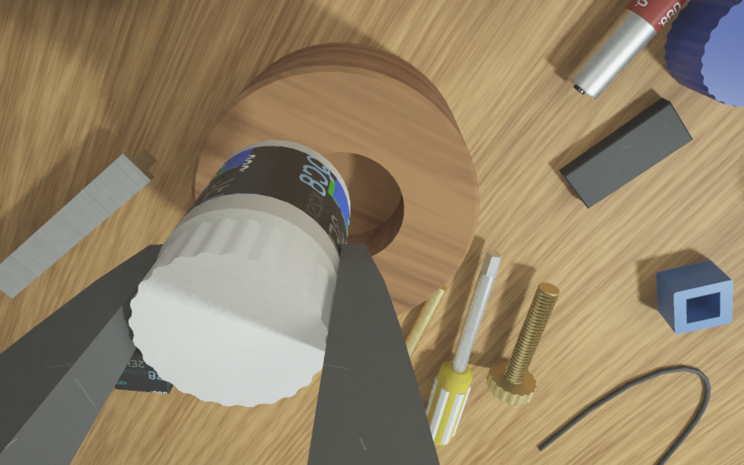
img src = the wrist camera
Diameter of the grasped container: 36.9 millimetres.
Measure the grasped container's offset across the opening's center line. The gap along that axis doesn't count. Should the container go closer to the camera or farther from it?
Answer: Farther
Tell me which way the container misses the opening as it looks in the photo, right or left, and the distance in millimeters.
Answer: Left, 18.1 millimeters
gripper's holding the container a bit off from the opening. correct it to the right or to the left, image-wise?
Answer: to the right
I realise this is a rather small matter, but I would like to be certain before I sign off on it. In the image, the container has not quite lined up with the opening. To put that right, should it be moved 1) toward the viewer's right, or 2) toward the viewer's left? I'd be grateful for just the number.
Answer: 1
